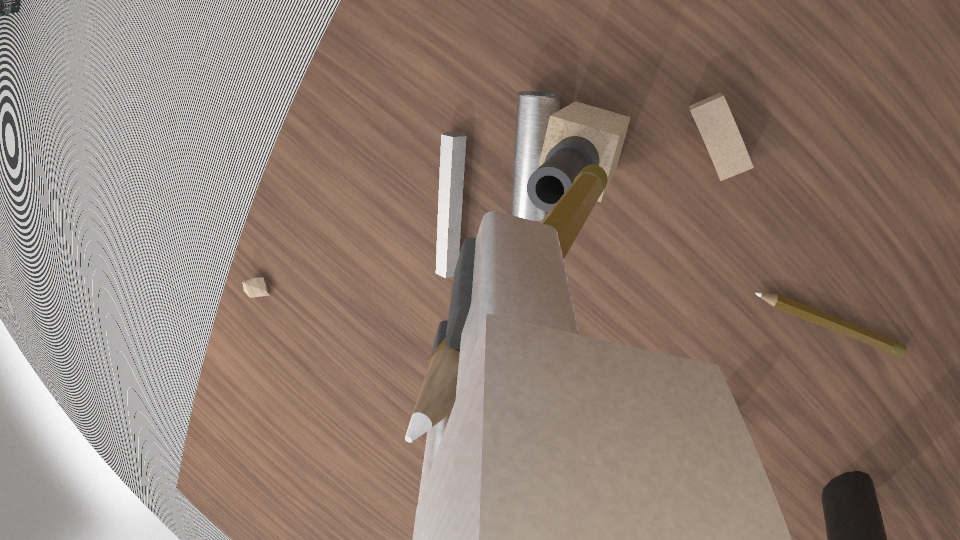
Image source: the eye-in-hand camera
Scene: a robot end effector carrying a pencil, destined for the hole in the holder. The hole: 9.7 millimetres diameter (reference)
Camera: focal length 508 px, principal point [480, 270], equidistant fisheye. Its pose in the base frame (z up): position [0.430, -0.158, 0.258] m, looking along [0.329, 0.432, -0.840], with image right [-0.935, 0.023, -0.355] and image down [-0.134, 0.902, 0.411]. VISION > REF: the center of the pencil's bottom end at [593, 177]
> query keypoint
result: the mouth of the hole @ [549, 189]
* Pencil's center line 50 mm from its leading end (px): [551, 239]
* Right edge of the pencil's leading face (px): [604, 179]
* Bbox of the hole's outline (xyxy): [535, 175, 564, 203]
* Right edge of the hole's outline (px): [564, 191]
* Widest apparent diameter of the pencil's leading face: 22 px
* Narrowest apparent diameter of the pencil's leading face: 21 px
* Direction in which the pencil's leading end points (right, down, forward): [0.37, -0.41, 0.84]
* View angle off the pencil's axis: 17°
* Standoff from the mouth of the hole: 15.1 mm
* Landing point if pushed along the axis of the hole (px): [601, 166]
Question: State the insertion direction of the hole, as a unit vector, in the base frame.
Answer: [0.00, 0.00, -1.00]
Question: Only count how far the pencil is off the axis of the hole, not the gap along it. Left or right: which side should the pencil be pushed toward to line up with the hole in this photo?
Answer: left
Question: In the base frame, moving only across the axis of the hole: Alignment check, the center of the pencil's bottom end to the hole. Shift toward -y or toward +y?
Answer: +y
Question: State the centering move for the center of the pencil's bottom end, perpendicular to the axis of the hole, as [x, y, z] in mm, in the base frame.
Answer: [16.4, 9.5, 0.0]
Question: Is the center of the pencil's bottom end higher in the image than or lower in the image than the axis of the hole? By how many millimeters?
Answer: Higher, 9.9 mm
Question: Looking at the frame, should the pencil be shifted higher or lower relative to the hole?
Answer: Lower
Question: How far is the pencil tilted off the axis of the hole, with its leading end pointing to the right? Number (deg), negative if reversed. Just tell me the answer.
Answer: 1
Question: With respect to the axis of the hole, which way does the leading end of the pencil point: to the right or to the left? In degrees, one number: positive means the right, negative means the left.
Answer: 1
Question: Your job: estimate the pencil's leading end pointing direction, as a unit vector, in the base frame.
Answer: [-0.02, 0.00, -1.00]
